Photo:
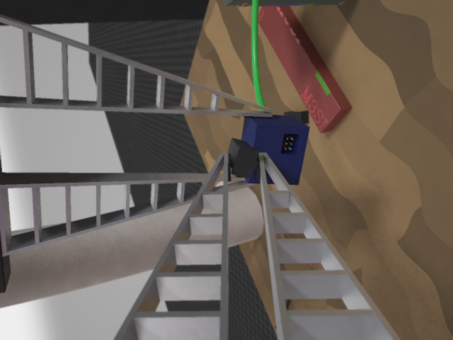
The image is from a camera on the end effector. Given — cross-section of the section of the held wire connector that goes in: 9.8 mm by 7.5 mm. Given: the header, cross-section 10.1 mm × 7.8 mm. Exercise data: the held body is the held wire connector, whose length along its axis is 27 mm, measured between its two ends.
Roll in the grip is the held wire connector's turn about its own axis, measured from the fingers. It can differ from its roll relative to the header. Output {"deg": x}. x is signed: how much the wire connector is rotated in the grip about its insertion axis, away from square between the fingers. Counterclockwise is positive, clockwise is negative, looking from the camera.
{"deg": -17}

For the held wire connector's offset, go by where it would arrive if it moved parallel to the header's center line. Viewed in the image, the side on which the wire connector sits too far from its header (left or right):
Left

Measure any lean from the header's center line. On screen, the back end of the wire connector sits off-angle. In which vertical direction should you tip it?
Down

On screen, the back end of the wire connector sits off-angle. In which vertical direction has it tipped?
Up

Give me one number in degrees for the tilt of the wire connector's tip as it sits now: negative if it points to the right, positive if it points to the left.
-5°

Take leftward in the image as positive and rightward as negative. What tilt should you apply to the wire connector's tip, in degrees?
5°

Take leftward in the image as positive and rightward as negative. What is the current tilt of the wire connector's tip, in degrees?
-5°

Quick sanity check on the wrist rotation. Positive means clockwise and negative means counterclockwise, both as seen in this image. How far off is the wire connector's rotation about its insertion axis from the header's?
10°

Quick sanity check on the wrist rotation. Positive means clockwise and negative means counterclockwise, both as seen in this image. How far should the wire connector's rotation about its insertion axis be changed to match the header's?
-10°

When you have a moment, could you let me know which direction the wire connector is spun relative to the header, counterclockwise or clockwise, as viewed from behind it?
Clockwise
